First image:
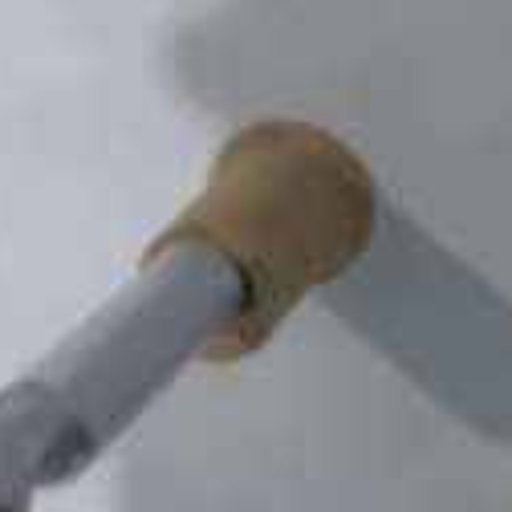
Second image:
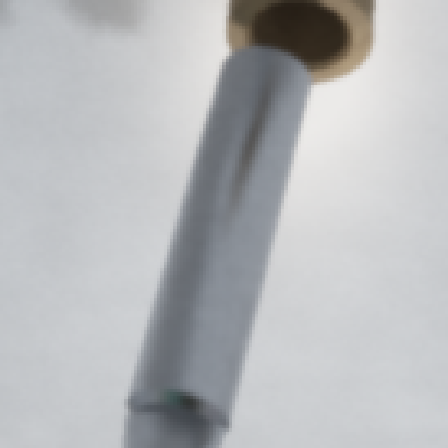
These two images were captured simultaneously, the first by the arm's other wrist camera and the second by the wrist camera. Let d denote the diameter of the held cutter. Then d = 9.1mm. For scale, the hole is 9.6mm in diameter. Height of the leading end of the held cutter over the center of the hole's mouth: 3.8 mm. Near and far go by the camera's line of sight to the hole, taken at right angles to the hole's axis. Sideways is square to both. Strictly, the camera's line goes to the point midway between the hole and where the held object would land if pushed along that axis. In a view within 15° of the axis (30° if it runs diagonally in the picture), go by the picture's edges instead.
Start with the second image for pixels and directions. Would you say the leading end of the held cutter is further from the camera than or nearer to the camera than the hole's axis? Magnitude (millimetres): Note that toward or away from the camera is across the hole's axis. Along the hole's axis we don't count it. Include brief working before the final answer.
The second image: leading end at [268, 70], hole at [299, 37]
The first image: leading end at [198, 285], hole at [206, 294]
Let g be the gap along the axis, d the offset away from the second image's camera, and s the offset to the right in the second image
s ≈ -2.7 mm
In the second image it looks 3.5 mm out along the axis: 0.74 g + 0.67 d + 0.01 s = 3.5
In the first image it looks -1.1 mm across the axis (right is positive): -1.0 d + 0.04 s = -1.1
Solving: g = 3.9 mm, d = 1.0 mm
Answer: 1.0 mm further
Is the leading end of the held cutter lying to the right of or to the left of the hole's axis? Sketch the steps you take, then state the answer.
Leading end at [268, 70], hole at [299, 37]
Gap along the axis ≈ 3.8 mm
Pushed straight in, it lands at [270, 41]
Its miss has a component of 27.8 px to the left
Scale that way ≈ 10.14 px/mm
Offset = 27.8 / 10.14 = 2.7 mm
Answer: Left
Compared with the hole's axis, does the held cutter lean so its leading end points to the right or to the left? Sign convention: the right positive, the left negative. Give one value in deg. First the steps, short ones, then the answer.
Leading end at [268, 70]
30 mm back along its center line: [199, 332]
If it were straight, that would be at [244, 334]
The difference has a component of 45.3 px to the left
At about 11.51 px/mm, that's 45.3 / 11.51 = 3.9 mm
Its back end leans asin(3.9 / 30) = 7° that way, so its leading end points to the right
Answer: 7
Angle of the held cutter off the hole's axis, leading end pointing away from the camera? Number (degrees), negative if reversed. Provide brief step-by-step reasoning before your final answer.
If it were straight, the held cutter would be seen about 49° from end-on
It's seen about 51° from end-on
Its back end leans 51 - 49 = 2° further from the camera, so its leading end points nearer to the camera
Answer: -2
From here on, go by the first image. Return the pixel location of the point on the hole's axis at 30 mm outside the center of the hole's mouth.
[72, 441]
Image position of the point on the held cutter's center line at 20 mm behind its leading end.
[122, 357]
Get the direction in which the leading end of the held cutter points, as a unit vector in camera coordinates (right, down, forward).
[0.30, -0.18, 0.94]
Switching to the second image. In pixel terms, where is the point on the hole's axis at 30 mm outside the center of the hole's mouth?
[279, 293]
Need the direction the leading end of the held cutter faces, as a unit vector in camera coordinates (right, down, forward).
[0.15, -0.84, 0.52]
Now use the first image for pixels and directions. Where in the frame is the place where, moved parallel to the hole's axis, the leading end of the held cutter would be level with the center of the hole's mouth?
[213, 269]
